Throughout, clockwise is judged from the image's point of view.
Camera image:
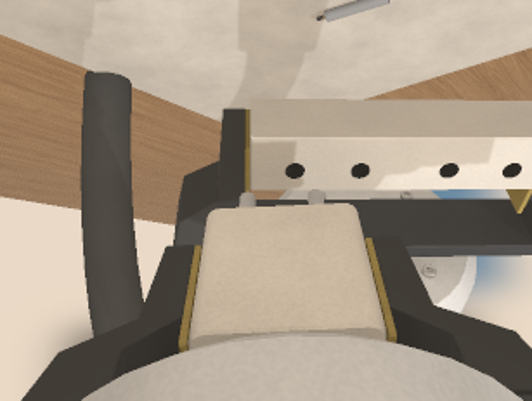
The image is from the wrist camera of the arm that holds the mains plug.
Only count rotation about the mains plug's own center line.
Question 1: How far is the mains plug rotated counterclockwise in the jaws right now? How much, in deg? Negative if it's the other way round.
0

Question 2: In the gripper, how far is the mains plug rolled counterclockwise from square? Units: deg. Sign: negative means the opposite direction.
0
